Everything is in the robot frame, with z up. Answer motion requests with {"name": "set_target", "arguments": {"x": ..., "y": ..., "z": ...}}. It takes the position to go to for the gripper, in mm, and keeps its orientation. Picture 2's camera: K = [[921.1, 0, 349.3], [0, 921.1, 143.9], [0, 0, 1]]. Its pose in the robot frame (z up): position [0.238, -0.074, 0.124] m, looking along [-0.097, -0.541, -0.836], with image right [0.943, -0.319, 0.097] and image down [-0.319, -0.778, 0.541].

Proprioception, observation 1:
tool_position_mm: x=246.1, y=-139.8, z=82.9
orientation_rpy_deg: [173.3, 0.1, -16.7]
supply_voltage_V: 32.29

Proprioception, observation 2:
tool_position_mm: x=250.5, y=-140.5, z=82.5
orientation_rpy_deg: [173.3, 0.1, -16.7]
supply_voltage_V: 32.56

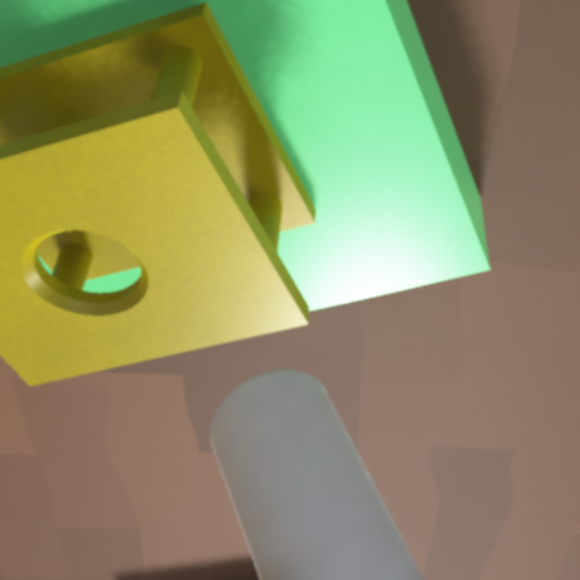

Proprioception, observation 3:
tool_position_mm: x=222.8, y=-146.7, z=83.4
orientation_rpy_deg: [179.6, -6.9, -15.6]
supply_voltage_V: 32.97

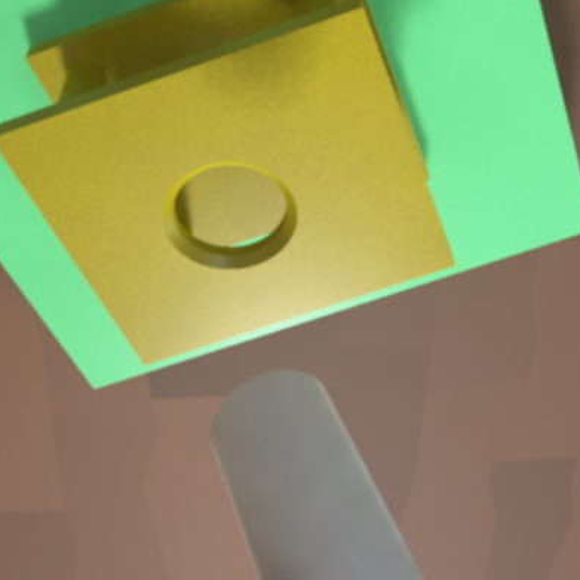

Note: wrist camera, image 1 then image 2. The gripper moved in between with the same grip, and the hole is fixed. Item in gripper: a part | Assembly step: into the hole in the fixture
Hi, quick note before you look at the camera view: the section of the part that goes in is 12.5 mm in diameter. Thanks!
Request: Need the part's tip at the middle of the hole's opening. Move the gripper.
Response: {"name": "set_target", "arguments": {"x": 222.4, "y": -137.7, "z": 61.8}}
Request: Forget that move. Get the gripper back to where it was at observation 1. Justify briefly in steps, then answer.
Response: Now at x=222.8, y=-146.7, z=83.4
Move by x=23.3, y=6.9, z=-0.5
x: 222.8 + 23.3 = 246.1
y: -146.7 + 6.9 = -139.8
z: 83.4 - 0.5 = 82.9
Answer: {"name": "set_target", "arguments": {"x": 246.1, "y": -139.8, "z": 82.9}}
